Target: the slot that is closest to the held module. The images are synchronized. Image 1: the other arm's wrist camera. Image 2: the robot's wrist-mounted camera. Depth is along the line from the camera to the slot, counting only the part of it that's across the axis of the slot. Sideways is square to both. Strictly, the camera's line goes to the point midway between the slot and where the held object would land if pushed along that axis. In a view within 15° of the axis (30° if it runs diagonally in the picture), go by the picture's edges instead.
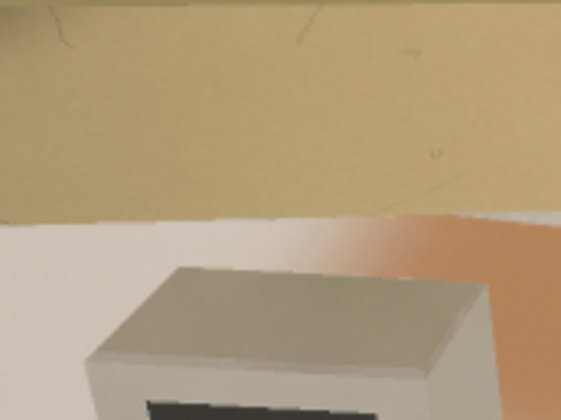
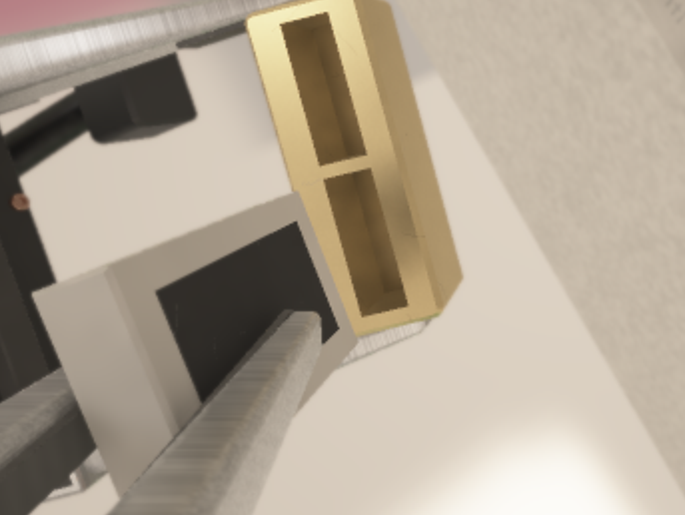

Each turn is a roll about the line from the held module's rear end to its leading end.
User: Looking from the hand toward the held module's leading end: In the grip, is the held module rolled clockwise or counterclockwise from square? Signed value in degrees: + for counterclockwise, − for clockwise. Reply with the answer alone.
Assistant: 21
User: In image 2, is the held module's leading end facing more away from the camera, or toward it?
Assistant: Away
